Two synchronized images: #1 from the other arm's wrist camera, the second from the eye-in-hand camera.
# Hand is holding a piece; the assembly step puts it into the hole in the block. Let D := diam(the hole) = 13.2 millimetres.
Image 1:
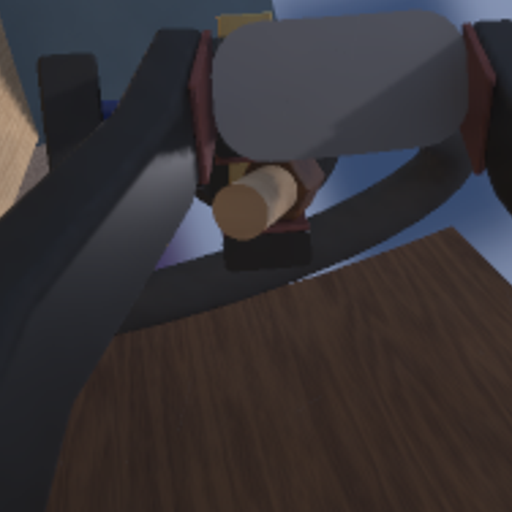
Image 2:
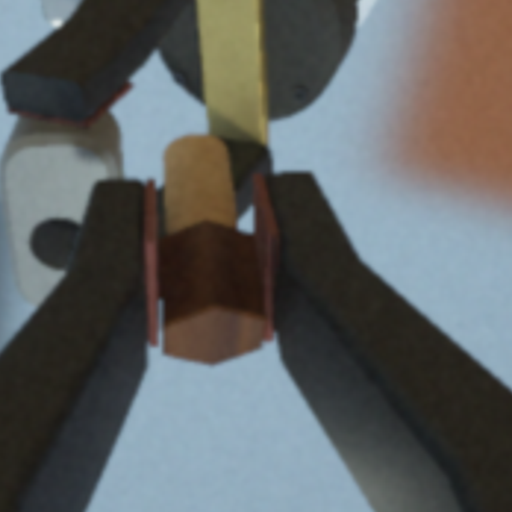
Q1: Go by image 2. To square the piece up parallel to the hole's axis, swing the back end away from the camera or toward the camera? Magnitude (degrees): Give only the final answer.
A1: Toward, 18.7°
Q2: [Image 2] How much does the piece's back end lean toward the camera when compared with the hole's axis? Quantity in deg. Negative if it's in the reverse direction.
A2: -18.7
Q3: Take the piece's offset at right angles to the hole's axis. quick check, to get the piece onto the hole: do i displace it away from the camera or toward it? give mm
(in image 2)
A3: away from the camera, 24.9 mm
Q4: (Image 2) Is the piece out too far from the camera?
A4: No
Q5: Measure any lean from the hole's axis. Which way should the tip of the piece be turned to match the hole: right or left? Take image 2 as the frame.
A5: Right
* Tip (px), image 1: (240, 212)
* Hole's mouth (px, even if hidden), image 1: (341, 74)
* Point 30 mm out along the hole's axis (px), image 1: (324, 67)
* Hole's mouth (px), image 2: (60, 244)
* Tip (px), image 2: (194, 156)
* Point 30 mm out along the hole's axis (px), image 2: (41, 337)
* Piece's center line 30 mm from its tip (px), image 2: (208, 290)
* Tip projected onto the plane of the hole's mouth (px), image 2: (193, 144)
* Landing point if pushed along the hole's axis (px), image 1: (240, 218)
